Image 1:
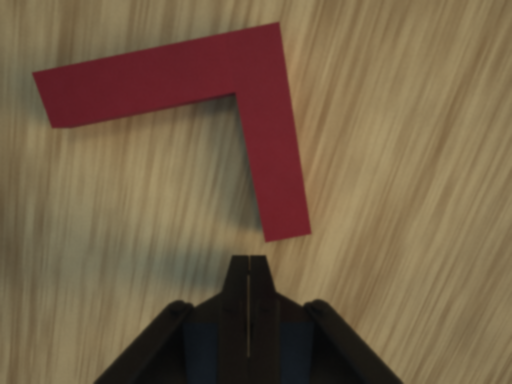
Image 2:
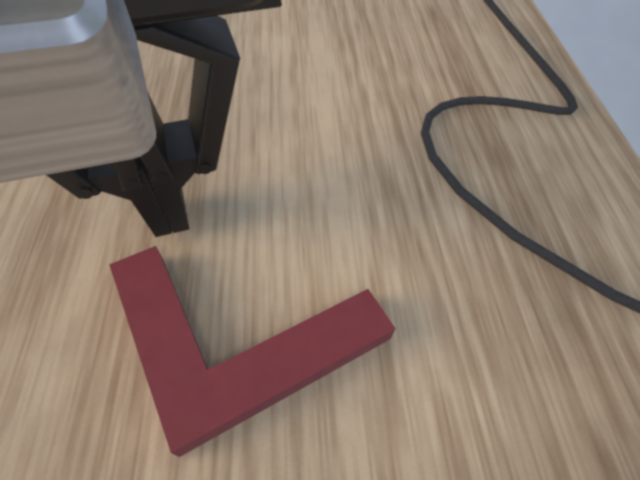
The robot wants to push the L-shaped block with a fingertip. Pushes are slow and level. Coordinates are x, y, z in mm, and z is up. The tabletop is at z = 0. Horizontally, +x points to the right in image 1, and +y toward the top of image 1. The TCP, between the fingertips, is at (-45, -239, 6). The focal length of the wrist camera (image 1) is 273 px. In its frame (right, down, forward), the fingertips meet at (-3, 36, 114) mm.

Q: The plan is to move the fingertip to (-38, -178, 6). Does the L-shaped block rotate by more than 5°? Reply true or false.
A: true

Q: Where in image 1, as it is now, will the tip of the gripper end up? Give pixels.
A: (267, 129)

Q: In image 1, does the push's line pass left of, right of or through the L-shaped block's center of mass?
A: Right of it
